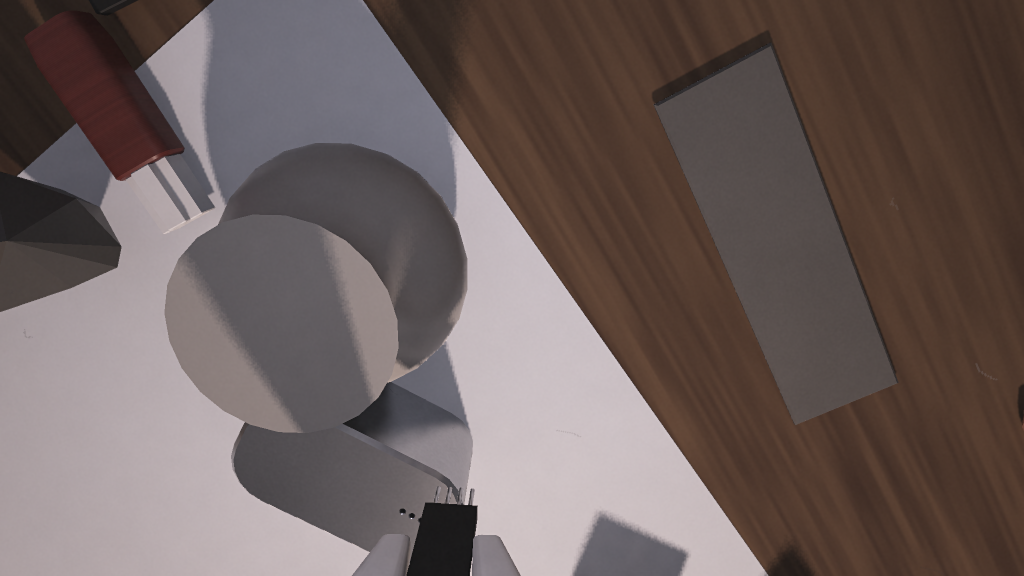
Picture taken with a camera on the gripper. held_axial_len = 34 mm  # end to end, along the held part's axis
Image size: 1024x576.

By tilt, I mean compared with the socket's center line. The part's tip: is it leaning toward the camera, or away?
toward
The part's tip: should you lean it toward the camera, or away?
away
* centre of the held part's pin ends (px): [455, 489]
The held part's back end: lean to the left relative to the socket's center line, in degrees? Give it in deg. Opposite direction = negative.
0
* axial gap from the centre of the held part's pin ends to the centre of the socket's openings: 7 mm
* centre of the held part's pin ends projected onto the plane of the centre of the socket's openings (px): [459, 470]
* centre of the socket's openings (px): [416, 518]
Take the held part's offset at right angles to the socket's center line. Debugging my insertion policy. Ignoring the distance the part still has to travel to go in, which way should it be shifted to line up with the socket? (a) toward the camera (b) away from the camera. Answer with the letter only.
b
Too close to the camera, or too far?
Too close.
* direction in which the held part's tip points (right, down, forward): [0.05, -0.35, 0.93]
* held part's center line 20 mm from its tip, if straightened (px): [443, 554]
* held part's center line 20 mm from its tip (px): [442, 557]
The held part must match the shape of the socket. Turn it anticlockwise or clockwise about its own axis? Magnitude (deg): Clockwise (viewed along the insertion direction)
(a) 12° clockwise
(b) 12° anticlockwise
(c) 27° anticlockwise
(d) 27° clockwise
d
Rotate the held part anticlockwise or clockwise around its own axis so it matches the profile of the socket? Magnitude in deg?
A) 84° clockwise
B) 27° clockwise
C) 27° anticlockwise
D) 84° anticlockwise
B
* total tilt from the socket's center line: 2°
